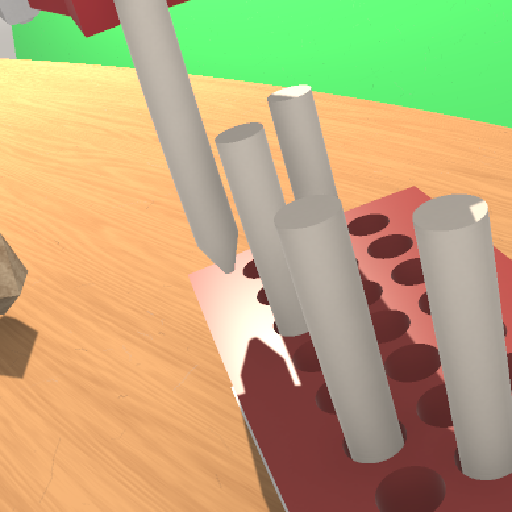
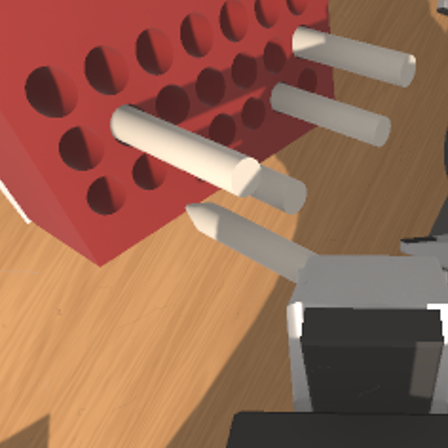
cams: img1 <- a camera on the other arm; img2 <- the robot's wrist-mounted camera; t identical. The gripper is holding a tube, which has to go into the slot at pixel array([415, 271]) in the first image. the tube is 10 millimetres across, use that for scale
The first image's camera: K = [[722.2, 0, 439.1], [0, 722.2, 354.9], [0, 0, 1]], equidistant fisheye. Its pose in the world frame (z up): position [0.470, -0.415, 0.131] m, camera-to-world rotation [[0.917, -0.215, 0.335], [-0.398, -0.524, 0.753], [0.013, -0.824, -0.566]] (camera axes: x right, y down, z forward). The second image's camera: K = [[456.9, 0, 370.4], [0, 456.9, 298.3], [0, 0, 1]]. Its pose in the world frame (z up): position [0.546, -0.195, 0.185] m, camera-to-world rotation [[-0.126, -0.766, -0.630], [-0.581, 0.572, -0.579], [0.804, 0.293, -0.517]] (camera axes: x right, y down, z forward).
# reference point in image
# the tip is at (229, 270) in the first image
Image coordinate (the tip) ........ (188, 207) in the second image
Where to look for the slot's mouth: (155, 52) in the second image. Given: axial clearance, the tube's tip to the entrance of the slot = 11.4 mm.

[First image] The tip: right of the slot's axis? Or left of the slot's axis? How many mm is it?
Left, 42.1 mm
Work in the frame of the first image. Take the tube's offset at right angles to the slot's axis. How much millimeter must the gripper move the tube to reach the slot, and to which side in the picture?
42.1 mm to the right
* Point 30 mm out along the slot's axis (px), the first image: (392, 156)
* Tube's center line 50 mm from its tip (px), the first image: (161, 69)
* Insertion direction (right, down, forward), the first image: [0.15, 0.76, 0.63]
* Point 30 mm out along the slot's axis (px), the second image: (230, 77)
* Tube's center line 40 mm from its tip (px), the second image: (281, 255)
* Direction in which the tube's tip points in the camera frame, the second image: [-0.82, -0.42, 0.39]
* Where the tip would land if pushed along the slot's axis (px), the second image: (165, 195)
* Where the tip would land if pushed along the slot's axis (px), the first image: (244, 309)
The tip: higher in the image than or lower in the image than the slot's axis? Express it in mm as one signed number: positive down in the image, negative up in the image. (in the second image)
38.0
